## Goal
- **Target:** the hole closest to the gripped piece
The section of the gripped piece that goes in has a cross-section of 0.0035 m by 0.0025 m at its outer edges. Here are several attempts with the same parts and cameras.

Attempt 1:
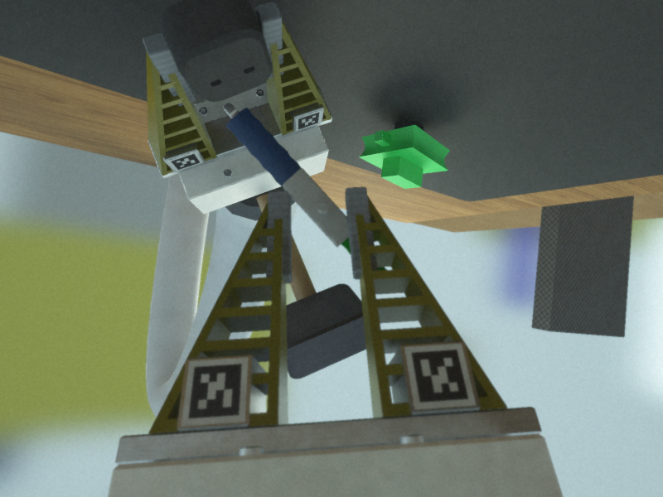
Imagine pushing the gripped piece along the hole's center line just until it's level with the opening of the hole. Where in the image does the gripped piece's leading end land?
(217, 85)
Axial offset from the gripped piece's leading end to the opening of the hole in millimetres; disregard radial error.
8 mm

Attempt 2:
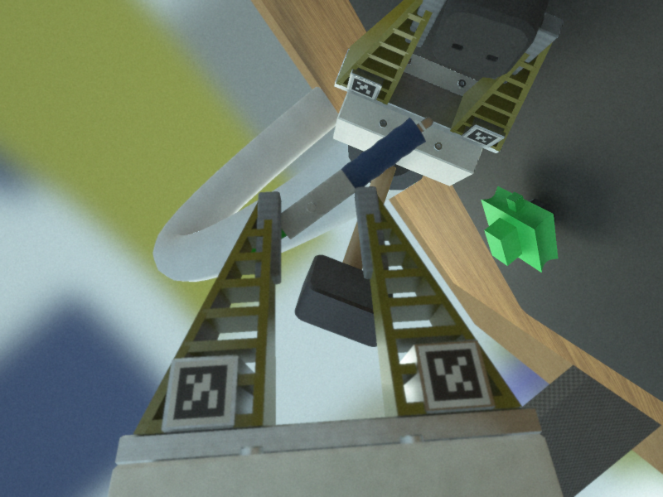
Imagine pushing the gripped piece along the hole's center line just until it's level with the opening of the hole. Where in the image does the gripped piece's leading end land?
(459, 45)
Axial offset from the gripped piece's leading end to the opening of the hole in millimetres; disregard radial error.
29 mm

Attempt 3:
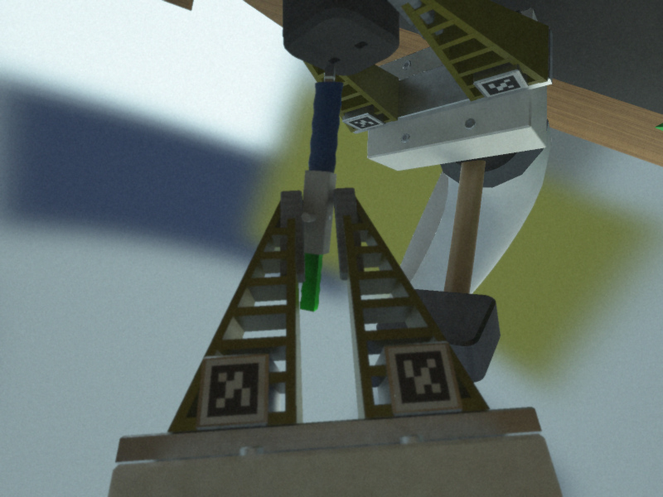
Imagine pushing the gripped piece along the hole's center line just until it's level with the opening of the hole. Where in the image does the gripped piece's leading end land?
(330, 59)
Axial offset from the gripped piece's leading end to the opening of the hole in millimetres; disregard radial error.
2 mm

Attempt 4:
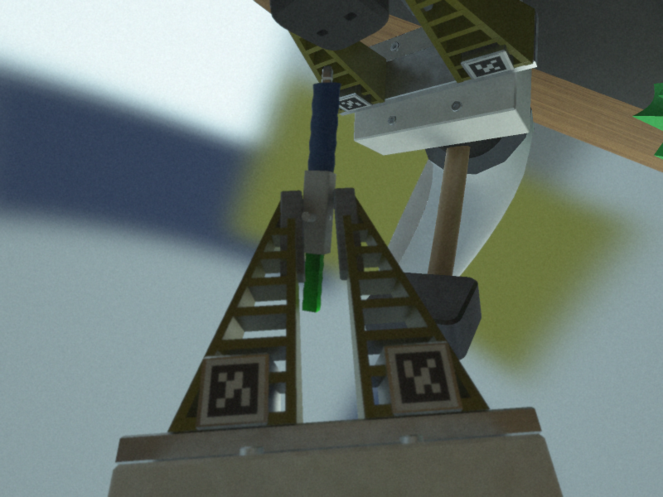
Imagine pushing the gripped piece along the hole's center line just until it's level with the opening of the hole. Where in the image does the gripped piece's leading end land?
(328, 36)
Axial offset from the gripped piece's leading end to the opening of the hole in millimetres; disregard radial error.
11 mm
